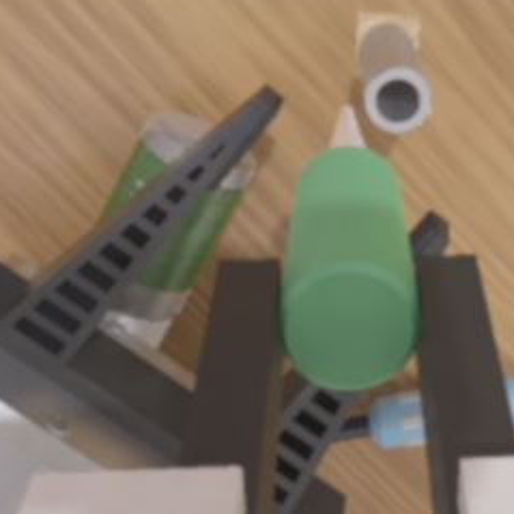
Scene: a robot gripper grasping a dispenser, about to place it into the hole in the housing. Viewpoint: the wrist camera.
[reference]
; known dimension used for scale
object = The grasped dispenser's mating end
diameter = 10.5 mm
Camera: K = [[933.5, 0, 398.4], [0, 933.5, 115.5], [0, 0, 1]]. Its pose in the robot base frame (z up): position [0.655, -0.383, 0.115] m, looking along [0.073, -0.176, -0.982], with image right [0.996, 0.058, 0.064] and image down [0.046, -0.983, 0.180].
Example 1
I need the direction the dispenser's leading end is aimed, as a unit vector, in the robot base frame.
[0.00, 0.10, -0.99]
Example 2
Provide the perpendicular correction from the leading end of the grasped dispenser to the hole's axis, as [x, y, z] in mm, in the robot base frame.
[12.7, -3.4, -0.4]
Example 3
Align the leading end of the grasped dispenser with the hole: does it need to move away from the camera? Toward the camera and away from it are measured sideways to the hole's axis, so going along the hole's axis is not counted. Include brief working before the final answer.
Leading end at [346, 109], hole at [397, 101]
Gap along the axis ≈ 21.6 mm
Pushed straight in, it lands at [346, 84]
Its miss has a component of 22.3 px towards the camera
Scale that way ≈ 4.02 px/mm
Offset = 22.3 / 4.02 = 5.5 mm
Final answer: Yes
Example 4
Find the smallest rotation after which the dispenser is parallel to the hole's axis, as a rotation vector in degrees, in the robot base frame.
[0, 0, 0]
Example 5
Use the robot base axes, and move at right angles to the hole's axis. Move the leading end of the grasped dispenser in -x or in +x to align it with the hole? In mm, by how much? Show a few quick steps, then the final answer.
Move right ≈ 11.9 mm, along [0.99, 0.17, 0.02]
Move away from the camera ≈ 5.6 mm, along [0.17, -0.98, -0.10]
x: 11.9 × 0.99 + 5.6 × 0.17 = 12.7 mm
Final answer: +x, 12.7 mm
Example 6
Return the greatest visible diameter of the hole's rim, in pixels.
46 px
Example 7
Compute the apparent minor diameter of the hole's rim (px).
44 px
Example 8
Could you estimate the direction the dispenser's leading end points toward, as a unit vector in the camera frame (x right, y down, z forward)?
[-0.06, -0.28, 0.96]
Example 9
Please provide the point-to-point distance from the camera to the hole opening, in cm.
22.5 cm
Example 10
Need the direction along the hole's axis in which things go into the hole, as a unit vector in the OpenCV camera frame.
[-0.06, -0.28, 0.96]
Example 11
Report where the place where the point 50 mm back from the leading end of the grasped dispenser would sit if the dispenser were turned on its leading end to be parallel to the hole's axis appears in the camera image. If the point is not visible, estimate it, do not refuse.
[347, 192]
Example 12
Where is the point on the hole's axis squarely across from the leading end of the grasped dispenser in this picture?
[403, 127]
